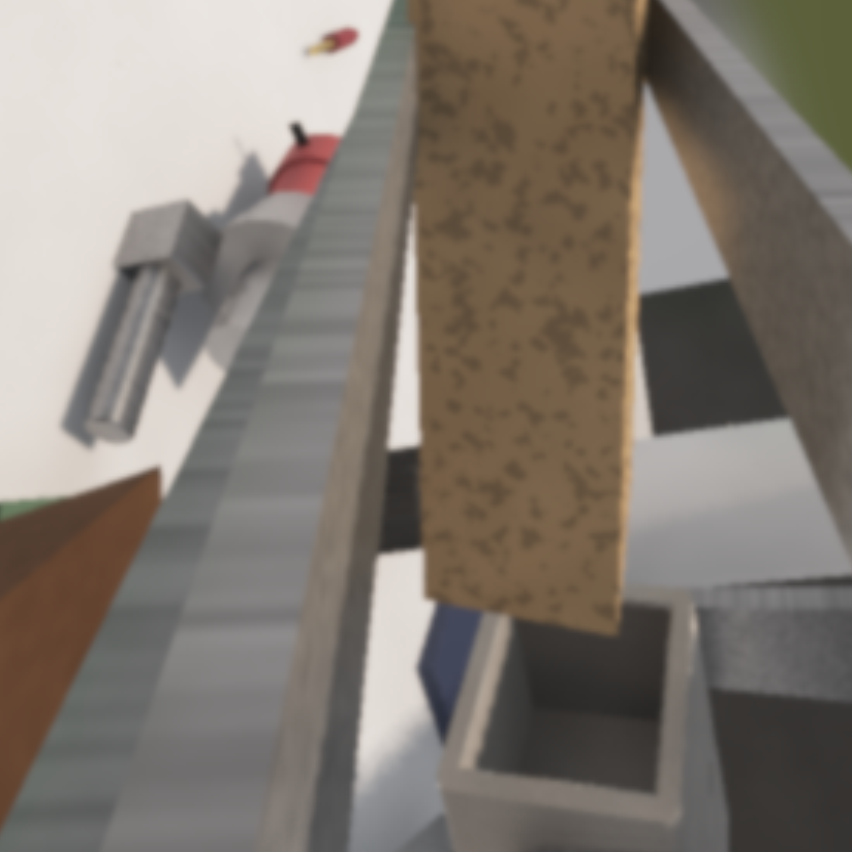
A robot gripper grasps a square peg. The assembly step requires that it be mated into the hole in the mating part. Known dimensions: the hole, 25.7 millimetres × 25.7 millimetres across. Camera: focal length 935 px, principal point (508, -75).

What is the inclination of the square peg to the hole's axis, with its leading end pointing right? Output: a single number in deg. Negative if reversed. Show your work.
Leading end at (535, 541)
50 mm back along its center line: (537, 222)
If it were straight, that would be at (471, 220)
The difference has a component of 63.4 px right
At about 7.68 px/mm, that's 63.4 / 7.68 = 8.3 mm
Its rear end leans asin(8.3 / 50) = 10° that way, so its leading end points left
So: -10
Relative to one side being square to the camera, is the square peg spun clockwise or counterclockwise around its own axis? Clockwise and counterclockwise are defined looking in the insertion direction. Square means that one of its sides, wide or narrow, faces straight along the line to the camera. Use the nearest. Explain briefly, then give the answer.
Across its leading end, its midline runs from (456, 528) to (616, 555)
Square to the camera, that would run from (454, 539) to (616, 543)
So it's rolled about 9° clockwise
So: clockwise
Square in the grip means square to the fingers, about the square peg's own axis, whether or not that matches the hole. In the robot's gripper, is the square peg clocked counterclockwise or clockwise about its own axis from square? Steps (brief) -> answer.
Across its leading end, its midline runs from (456, 528) to (616, 555)
Square in the fingers, that would run from (454, 544) to (615, 538)
So it's rolled about 14° clockwise
So: clockwise
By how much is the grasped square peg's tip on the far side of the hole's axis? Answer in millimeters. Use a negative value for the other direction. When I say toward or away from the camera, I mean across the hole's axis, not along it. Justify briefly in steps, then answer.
Leading end at (535, 541), hole at (573, 680)
Gap along the axis ≈ 21.3 mm
Pushed straight in, it lands at (559, 664)
Its miss has a component of 18.6 px to the far side
Scale that way ≈ 6.68 px/mm
Offset = 18.6 / 6.68 = 2.8 mm
So: 2.8
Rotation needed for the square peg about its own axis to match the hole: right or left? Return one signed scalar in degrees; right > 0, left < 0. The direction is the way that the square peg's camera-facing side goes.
-3
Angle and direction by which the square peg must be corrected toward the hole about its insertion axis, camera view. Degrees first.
3° clockwise
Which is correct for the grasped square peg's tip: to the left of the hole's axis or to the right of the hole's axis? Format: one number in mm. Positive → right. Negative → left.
-1.5
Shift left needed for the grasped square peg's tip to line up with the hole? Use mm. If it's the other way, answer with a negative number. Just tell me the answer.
-1.5
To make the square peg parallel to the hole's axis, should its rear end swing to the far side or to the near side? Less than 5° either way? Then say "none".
none
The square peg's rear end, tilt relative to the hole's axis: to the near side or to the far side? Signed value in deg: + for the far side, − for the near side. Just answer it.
-3
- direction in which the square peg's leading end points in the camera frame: [0.00, 0.97, 0.23]
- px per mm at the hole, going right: 7.0
